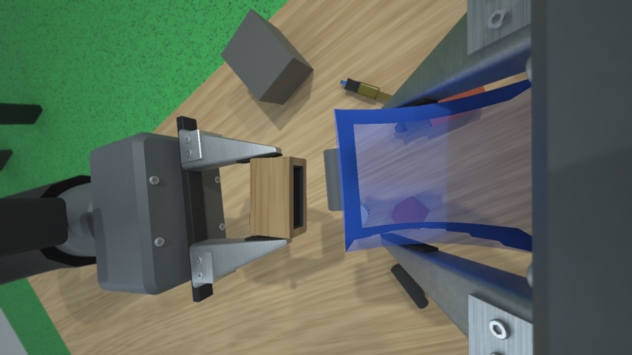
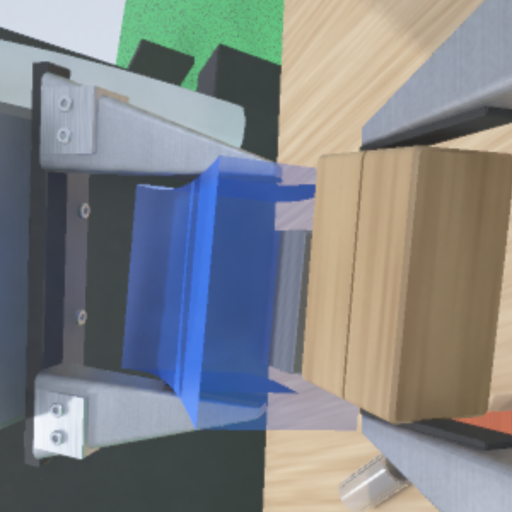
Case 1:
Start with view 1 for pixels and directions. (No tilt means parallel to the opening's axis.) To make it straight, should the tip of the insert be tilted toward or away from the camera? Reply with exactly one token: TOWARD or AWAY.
AWAY
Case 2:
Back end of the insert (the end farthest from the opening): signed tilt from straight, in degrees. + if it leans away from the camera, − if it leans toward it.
3.1°
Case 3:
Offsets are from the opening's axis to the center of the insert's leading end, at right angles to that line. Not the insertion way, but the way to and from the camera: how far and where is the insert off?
2.4 mm too far from the camera
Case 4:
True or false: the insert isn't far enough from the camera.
False
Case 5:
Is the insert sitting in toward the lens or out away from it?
out
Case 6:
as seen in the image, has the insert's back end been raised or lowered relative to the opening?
it's been raised.
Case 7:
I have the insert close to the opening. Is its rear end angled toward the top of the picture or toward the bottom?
Top
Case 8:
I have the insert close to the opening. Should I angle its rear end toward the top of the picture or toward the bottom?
Bottom
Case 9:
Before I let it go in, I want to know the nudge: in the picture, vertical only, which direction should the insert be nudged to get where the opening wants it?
Down
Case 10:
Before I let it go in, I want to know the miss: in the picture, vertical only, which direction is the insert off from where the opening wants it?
Up
